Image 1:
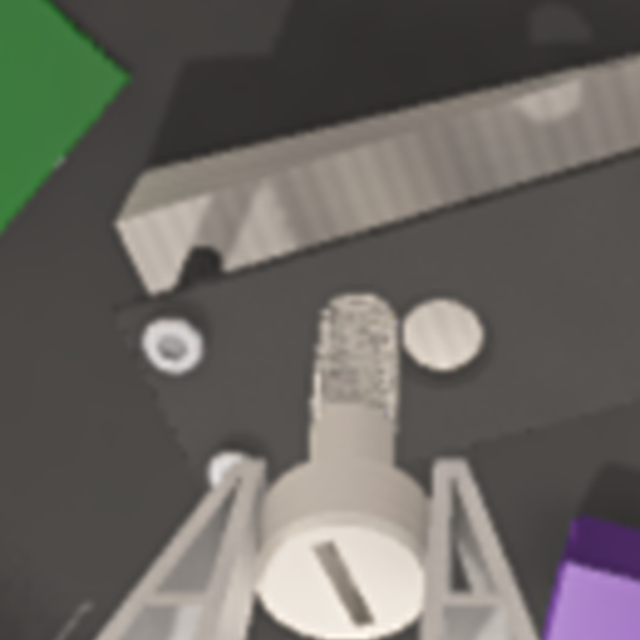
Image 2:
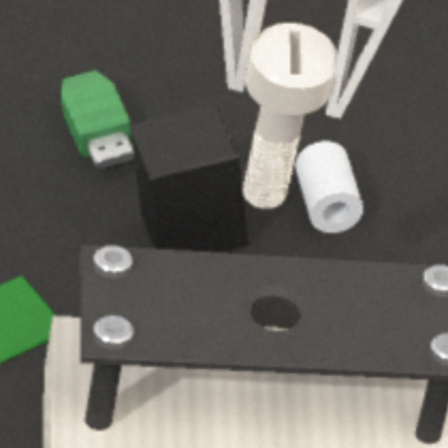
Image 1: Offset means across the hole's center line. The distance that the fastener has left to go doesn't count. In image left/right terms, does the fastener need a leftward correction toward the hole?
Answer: No

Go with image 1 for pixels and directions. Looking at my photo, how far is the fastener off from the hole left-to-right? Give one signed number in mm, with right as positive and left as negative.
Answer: -9.1 mm

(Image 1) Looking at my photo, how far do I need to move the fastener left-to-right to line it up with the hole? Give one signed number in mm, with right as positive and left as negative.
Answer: +9.1 mm

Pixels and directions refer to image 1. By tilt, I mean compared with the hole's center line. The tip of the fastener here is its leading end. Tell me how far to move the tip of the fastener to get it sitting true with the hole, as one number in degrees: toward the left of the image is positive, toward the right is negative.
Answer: -3°

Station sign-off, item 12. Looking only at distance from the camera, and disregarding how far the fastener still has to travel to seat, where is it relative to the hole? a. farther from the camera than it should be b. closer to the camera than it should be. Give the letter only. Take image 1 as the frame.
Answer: b

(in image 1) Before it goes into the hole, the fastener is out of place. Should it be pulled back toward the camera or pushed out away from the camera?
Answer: Pushed out

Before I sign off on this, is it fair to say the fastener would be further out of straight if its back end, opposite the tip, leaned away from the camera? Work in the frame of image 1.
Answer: Yes

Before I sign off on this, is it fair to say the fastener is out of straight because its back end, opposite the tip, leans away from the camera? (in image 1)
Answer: Yes
